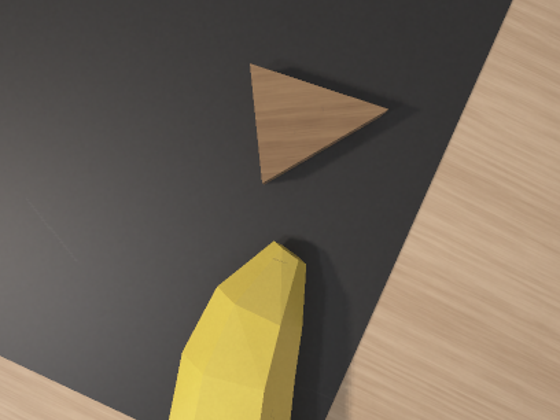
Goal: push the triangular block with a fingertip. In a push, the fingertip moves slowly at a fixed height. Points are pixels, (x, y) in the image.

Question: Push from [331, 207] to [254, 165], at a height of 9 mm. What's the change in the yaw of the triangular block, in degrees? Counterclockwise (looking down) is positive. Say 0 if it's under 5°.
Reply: -32
